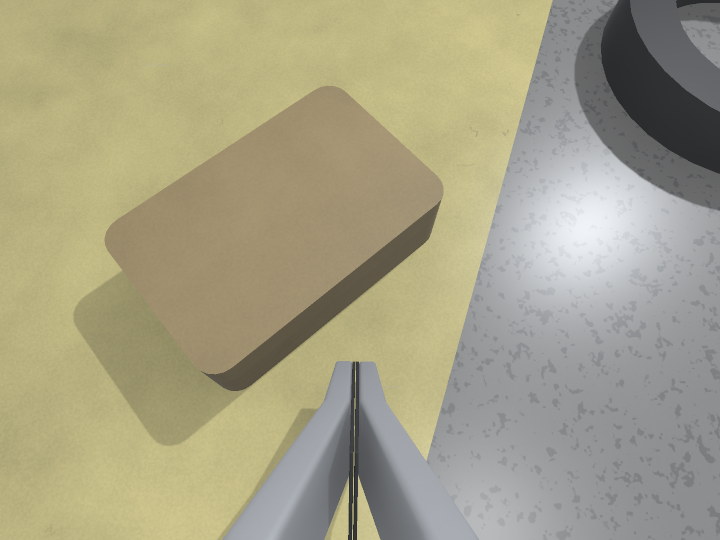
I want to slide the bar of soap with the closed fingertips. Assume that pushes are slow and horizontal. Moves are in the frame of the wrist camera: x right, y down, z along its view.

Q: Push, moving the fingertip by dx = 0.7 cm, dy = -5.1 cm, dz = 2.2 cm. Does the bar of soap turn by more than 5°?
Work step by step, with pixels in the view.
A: The push goes from [355, 396] to [376, 223].
In the view, it goes mostly up.
The center of mass is at [284, 232].
The push's line passes right of the center of mass.
Pushing up, right of the center of mass, turns it counterclockwise.
Answer: Yes.
